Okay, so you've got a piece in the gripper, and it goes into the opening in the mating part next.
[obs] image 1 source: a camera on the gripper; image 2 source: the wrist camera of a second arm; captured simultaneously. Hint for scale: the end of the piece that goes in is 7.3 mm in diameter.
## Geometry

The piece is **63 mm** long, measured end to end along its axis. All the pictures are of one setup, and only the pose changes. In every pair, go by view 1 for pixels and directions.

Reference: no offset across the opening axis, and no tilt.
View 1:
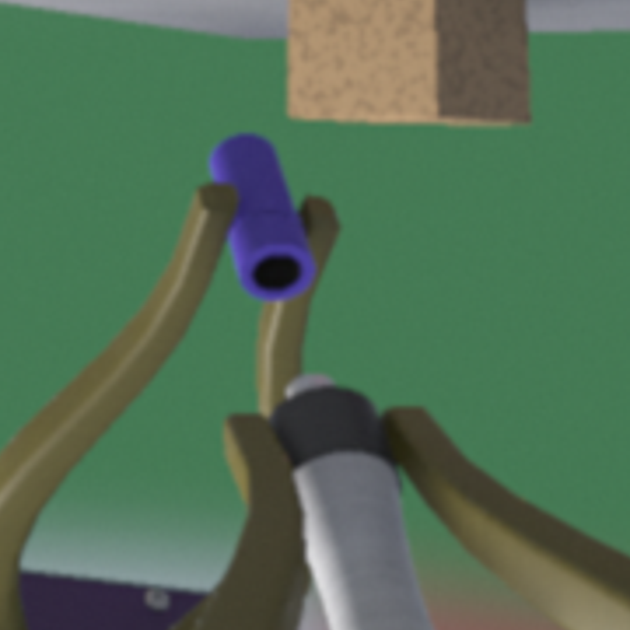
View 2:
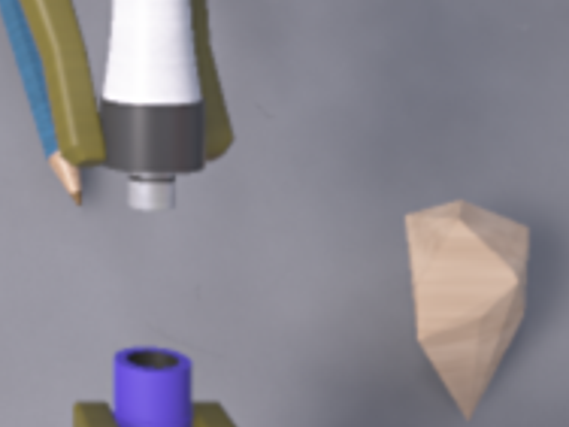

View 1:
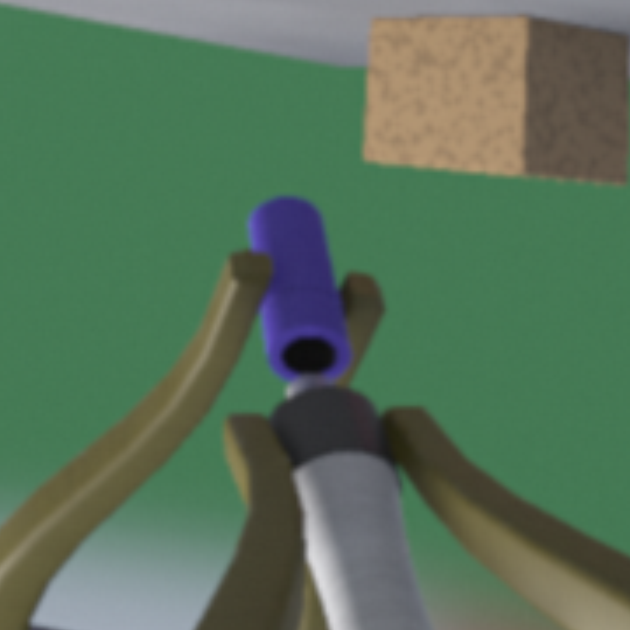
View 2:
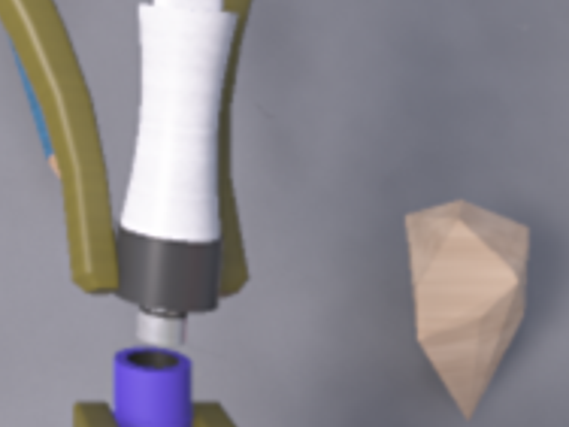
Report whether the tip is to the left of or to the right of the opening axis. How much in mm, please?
Left, 1 mm
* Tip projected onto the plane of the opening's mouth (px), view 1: (307,369)
